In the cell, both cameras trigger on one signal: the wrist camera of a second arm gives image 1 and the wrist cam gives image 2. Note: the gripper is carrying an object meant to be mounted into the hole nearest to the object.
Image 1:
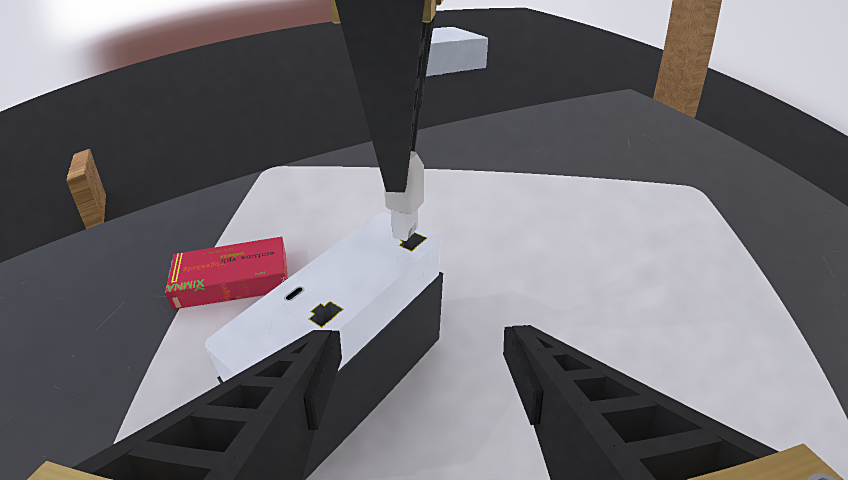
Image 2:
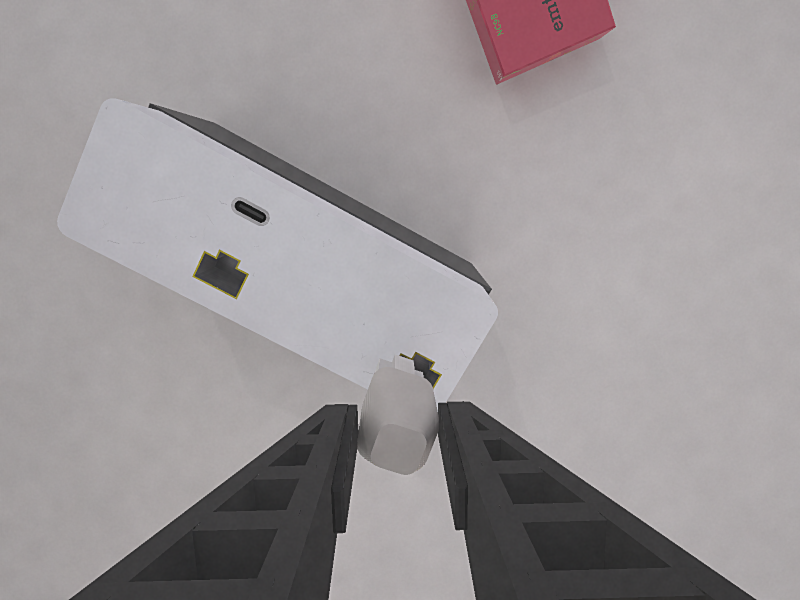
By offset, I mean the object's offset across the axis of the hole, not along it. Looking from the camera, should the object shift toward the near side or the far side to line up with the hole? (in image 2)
Far side
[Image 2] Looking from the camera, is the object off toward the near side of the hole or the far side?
Near side
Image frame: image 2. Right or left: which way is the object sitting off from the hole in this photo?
left
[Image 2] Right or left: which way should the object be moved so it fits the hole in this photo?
right
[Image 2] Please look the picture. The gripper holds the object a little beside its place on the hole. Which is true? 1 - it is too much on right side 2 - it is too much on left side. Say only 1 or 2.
2
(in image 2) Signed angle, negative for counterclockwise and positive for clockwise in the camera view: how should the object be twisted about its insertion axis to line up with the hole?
9°
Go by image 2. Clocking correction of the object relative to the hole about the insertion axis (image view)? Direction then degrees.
CW 9 deg
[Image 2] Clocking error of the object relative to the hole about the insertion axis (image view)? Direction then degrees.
CCW 9 deg
